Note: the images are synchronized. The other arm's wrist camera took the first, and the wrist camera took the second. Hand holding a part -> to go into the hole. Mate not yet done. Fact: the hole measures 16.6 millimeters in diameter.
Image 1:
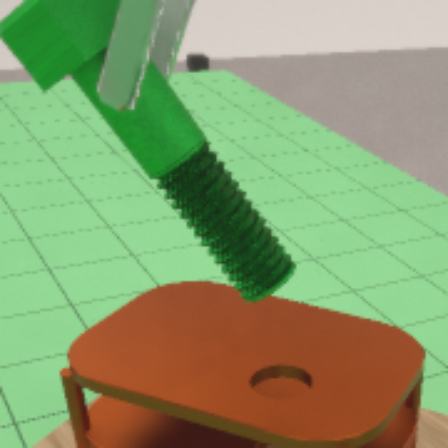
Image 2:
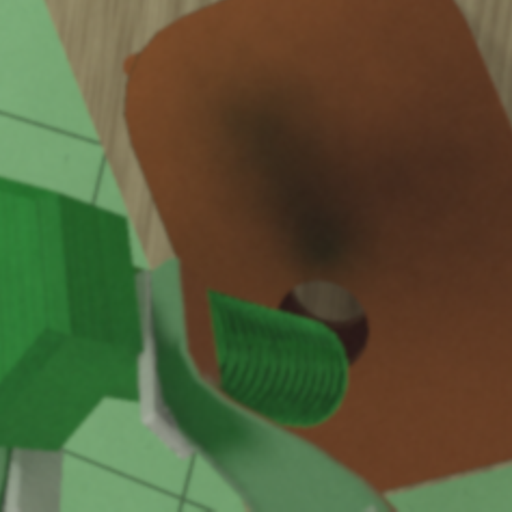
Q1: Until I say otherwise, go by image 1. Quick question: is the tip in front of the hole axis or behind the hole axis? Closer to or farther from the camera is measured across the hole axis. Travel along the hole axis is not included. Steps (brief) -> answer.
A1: Image 1: tip at [270, 283], hole at [281, 381]
Image 2: tip at [303, 373], hole at [321, 327]
Let g be the gap along the axis, d the offset away from image 1's camera, and s the offset to the right in image 1
s ≈ -1.9 mm
In image 1 it looks 23.9 mm out along the axis: 0.84 g + 0.54 d = 23.9
In image 2 it looks 7.3 mm out along the axis: 0.35 g - 0.84 d + 0.41 s = 7.3
Solving: g = 27.3 mm, d = 1.8 mm
So: Behind
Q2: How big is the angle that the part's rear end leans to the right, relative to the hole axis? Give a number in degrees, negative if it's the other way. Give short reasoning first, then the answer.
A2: Tip at [270, 283]
50 mm back along its center line: [130, 93]
If it were straight, that would be at [263, 58]
The difference has a component of 138.0 px to the left
At about 4.96 px/mm, that's 138.0 / 4.96 = 27.8 mm
Its rear end leans asin(27.8 / 50) = 34° that way, so its tip points to the right
So: -34
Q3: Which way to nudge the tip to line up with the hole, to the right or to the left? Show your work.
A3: Tip at [270, 283], hole at [281, 381]
Gap along the axis ≈ 27.3 mm
Pushed straight in, it lands at [273, 378]
Its miss has a component of 7.4 px to the left
Scale that way ≈ 3.83 px/mm
Offset = 7.4 / 3.83 = 1.9 mm
So: Right
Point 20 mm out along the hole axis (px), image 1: [279, 313]
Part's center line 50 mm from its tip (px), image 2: [98, 325]
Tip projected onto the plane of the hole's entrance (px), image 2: [319, 312]
